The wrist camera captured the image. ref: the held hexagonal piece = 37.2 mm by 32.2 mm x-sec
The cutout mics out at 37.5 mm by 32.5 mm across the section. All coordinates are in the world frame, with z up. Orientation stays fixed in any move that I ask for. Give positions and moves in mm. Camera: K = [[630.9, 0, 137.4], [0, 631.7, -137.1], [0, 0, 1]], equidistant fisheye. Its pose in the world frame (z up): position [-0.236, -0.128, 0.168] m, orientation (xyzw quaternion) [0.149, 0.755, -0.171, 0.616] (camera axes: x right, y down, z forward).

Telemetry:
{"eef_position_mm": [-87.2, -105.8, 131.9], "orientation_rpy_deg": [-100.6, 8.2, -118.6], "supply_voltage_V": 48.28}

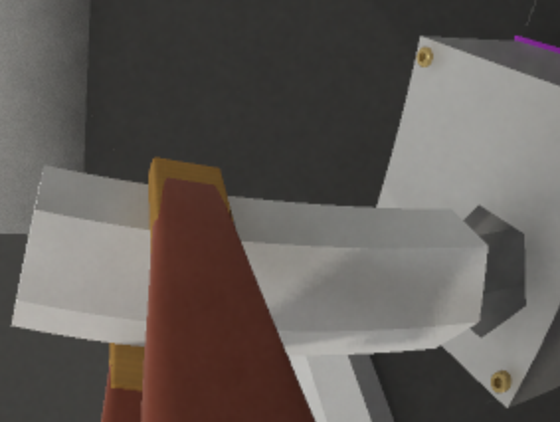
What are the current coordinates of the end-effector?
[-87.2, -105.8, 131.9]
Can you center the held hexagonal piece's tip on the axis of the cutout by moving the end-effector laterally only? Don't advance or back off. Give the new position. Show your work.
Now at [-87.2, -105.8, 131.9]
Move by [-0.1, 0.0, 0.0]
x: -87.2 - 0.1 = -87.3
y: -105.8 + 0.0 = -105.8
z: 131.9 + 0.0 = 131.9
Final answer: [-87.3, -105.8, 131.9]
